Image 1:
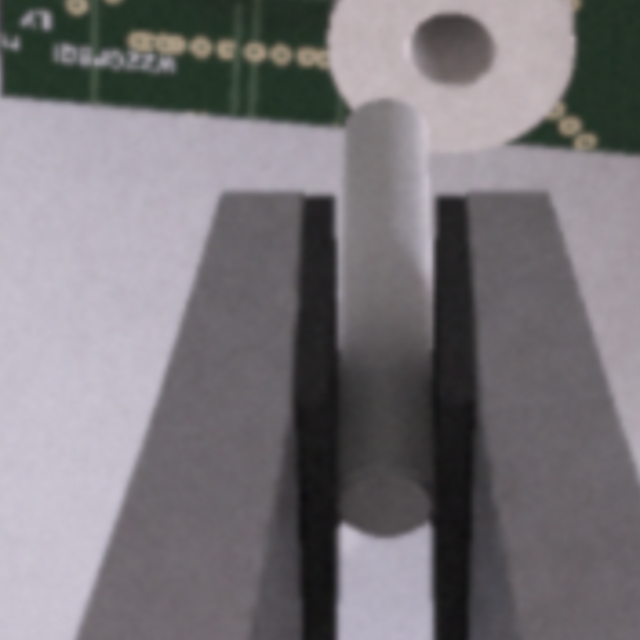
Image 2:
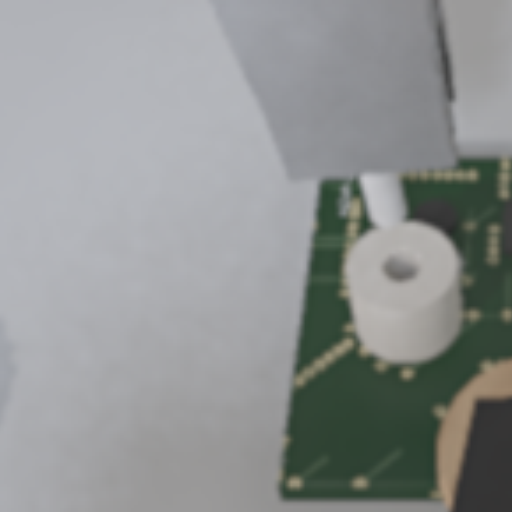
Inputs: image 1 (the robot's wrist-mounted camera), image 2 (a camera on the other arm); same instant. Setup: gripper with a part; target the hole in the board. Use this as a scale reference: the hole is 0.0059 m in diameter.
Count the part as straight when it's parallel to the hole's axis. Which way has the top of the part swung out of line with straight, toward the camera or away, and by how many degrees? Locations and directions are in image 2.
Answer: Toward the camera, 3°
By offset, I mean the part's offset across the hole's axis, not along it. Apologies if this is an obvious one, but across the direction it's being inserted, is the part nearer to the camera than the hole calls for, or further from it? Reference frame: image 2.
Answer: further
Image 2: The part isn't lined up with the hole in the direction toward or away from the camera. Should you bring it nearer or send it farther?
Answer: Nearer
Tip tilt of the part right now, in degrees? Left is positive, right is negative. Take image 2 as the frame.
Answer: -4°
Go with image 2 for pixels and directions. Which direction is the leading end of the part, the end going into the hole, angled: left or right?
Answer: right
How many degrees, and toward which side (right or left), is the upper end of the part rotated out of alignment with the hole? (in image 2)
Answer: 4° to the left
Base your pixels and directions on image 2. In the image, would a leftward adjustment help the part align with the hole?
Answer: No
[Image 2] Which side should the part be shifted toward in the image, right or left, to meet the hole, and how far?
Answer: Right, 1.0 mm
